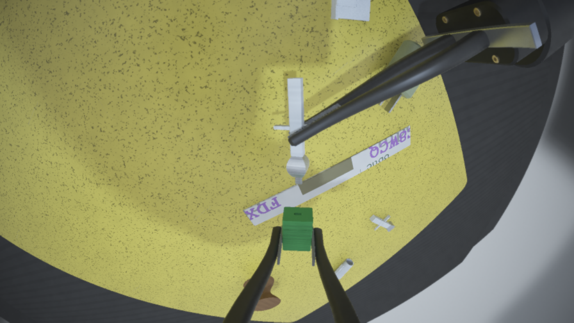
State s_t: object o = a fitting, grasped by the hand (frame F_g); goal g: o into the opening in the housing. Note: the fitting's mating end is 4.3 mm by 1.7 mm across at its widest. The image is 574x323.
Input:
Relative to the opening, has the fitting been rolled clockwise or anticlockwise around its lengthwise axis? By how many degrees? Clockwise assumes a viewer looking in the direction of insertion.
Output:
Unclear from this view: somewhere between 28° clockwise and 30° anticlockwise. I'd look again from closer, or from another side.

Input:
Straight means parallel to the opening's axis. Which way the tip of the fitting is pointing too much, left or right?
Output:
It points too much to the right.

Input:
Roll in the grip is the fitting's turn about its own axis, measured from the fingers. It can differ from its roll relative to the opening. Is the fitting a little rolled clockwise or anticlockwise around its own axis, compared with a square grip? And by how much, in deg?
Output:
Unclear from this view: probably between 27° clockwise and 31° anticlockwise. I'd look again from closer, or from another side.

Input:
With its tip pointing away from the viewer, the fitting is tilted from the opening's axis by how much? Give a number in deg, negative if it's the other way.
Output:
3

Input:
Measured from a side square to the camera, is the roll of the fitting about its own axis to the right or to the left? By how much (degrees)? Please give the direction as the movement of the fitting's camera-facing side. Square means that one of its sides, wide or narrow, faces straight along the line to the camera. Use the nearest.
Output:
Unclear from this view: probably between 45° left and 13° right. A closer look or another angle would help.

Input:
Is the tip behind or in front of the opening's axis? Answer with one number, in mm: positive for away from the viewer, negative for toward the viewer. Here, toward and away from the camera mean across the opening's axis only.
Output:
6.6

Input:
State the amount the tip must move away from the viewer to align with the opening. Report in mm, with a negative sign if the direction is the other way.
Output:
-6.6

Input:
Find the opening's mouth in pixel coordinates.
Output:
[298, 213]

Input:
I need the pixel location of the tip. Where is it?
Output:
[298, 183]

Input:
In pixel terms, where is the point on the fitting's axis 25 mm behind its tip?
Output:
[297, 143]

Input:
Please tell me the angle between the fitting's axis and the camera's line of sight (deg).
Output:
60°

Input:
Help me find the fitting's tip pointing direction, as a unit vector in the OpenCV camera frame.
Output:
[0.05, 0.91, 0.41]

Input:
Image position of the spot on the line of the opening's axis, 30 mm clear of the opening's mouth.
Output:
[299, 168]

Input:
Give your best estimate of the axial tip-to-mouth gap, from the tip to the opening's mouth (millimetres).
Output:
17.2 mm

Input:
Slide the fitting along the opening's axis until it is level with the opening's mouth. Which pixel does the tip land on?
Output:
[297, 207]
